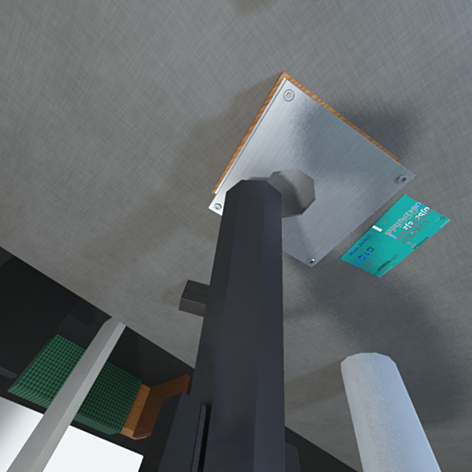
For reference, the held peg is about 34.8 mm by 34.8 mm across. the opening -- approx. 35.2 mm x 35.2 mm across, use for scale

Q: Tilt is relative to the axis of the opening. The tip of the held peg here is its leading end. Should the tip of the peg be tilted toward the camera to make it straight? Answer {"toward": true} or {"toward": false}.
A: {"toward": false}
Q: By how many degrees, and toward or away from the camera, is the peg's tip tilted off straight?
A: 19 degrees, toward the camera.
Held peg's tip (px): (253, 200)
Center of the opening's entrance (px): (287, 194)
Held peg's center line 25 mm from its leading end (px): (250, 230)
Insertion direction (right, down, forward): [0.13, -0.56, 0.82]
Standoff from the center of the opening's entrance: 11.1 mm
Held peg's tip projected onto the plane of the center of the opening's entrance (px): (254, 193)
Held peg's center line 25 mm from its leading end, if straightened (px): (250, 220)
